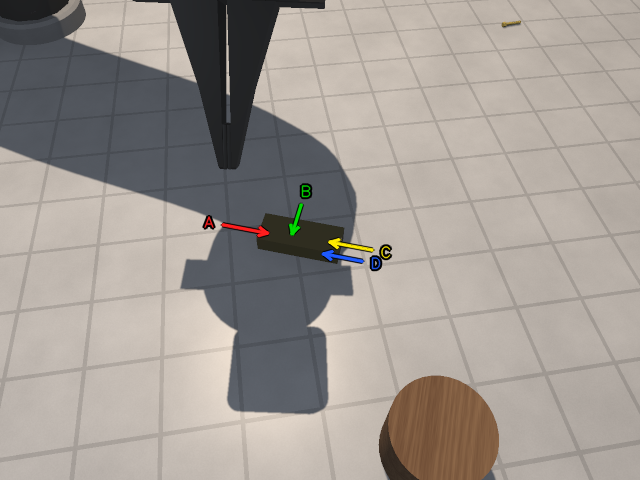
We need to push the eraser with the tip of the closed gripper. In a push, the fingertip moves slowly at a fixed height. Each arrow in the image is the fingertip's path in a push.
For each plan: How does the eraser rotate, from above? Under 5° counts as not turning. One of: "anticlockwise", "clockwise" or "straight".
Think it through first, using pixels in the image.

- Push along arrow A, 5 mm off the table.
Center of mass: (300, 238)
Path: (223, 224) to (267, 233)
The line of the push goes through the center of mass.
That leaves almost no lever to turn it.
Answer: straight
